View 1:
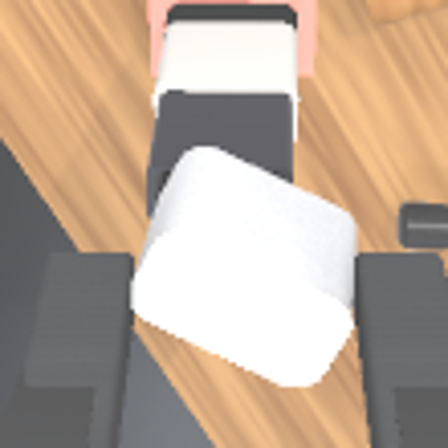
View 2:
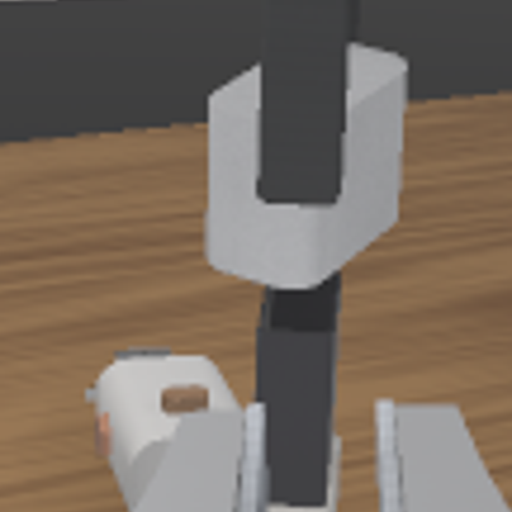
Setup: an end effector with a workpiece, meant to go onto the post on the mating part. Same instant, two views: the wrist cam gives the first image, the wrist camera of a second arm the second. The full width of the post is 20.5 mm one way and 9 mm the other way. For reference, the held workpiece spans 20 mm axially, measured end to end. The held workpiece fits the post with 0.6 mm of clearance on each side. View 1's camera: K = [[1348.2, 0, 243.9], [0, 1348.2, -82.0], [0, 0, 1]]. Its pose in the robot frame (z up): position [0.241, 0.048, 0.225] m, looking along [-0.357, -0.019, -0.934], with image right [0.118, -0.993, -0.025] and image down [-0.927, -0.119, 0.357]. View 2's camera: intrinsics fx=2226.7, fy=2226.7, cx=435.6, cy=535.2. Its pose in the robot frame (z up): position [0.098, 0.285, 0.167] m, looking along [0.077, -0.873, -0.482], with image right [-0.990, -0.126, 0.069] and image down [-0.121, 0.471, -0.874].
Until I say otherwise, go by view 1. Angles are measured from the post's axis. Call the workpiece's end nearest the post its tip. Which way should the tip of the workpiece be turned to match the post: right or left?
Left

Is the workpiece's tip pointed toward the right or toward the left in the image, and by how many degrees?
Toward the right, 5°

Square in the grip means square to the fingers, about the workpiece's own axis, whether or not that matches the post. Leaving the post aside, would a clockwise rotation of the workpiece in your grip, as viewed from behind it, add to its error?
Yes

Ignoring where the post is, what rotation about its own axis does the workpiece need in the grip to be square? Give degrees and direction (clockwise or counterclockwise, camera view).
26° counterclockwise

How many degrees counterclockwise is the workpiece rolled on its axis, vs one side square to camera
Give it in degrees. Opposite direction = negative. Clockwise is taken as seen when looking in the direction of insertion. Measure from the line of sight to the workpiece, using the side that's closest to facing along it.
-17

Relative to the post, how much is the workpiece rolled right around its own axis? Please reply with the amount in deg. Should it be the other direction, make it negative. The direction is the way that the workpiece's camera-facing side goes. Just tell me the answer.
+26

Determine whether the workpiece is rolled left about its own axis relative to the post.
no

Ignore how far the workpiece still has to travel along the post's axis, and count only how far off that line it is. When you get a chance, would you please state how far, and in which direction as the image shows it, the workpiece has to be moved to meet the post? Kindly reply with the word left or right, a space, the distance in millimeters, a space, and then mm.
left 5 mm

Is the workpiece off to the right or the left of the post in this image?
The right
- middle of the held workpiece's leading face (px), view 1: [256, 219]
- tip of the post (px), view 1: [219, 195]
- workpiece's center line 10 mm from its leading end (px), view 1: [248, 262]
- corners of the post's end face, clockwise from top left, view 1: [145, 166], [293, 168], [292, 224], [147, 222]
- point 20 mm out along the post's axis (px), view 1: [213, 282]
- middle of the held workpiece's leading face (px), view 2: [304, 238]
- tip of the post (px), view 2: [300, 300]
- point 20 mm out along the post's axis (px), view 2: [307, 138]
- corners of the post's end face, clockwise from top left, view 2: [269, 265], [342, 270], [334, 337], [255, 332]
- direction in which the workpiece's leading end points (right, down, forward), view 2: [-0.06, 0.83, 0.56]
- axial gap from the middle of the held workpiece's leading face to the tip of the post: 6 mm
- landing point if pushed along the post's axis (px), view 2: [302, 283]
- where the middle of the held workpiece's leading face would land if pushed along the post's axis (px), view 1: [257, 195]

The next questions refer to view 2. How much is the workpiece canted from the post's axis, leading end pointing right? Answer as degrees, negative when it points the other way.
0

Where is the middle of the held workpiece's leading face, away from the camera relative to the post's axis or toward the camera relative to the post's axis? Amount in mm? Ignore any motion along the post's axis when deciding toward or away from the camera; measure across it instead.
away, 5 mm

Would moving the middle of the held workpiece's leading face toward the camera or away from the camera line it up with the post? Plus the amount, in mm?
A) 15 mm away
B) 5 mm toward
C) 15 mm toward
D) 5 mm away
B
